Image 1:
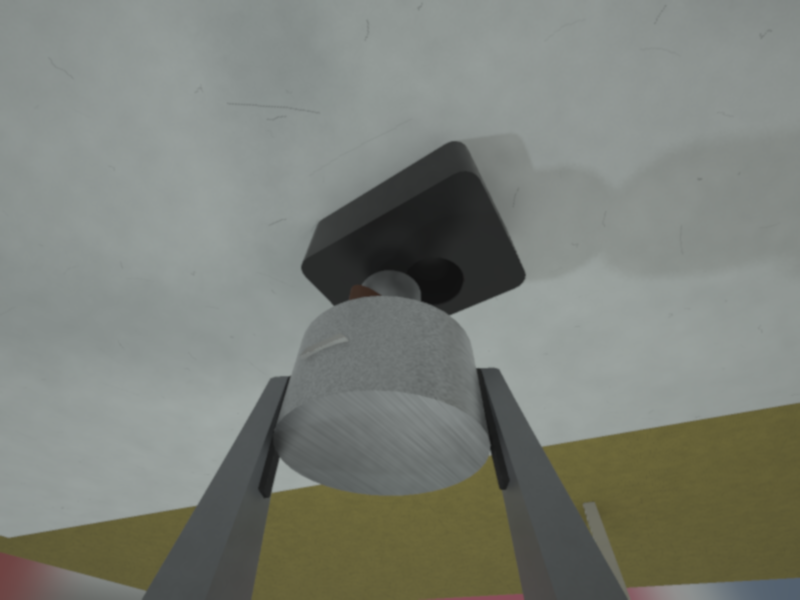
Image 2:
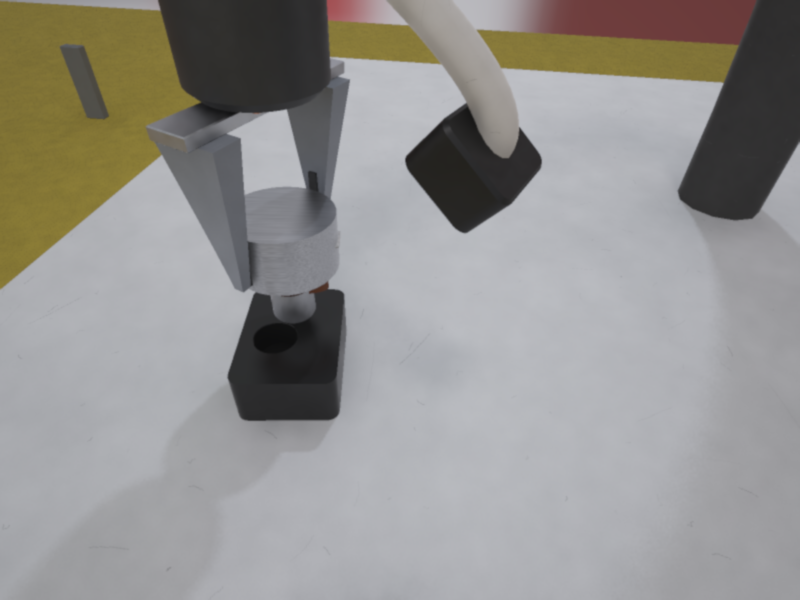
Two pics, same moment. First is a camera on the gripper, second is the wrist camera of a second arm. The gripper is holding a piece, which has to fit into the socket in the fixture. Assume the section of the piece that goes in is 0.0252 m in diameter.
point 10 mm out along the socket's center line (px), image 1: (434, 297)
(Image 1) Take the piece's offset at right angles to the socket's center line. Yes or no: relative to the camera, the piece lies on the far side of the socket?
No
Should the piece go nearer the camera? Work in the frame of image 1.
No
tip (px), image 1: (390, 293)
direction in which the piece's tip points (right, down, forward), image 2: [-0.03, 0.76, 0.65]
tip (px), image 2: (294, 309)
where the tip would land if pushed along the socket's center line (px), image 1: (390, 281)
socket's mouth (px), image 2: (275, 337)
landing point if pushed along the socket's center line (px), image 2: (296, 319)
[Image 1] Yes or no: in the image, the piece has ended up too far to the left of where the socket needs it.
Yes
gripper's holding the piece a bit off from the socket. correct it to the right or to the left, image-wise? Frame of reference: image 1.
to the right
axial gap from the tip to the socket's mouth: 8.2 mm
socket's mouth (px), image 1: (433, 282)
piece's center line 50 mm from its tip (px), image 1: (384, 397)
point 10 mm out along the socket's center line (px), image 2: (273, 325)
